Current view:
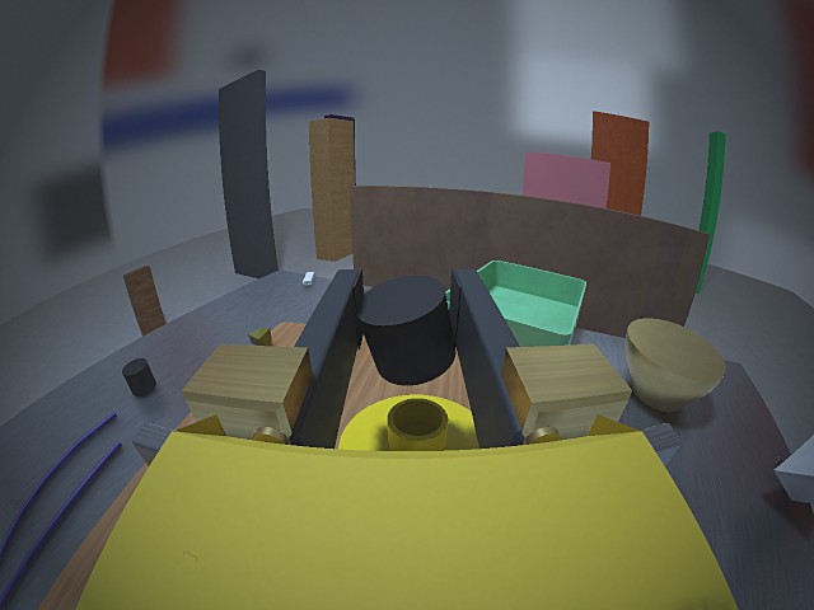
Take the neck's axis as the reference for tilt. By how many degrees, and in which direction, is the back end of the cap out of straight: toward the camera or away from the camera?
7°, toward the camera

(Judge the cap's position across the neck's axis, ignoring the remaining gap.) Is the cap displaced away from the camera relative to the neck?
Yes

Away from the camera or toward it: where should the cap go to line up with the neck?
Toward it

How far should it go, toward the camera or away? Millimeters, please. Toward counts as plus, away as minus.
+3.6 mm

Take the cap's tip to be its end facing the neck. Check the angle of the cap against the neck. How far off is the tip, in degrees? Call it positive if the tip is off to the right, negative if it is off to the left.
+13°

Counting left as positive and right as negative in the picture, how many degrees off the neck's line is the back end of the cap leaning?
13°

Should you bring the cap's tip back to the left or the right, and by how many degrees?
The left, 13°

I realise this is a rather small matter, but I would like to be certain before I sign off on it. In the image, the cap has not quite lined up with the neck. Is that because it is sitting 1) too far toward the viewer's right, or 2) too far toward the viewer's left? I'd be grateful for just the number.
2

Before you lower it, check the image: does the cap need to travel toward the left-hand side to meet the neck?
No
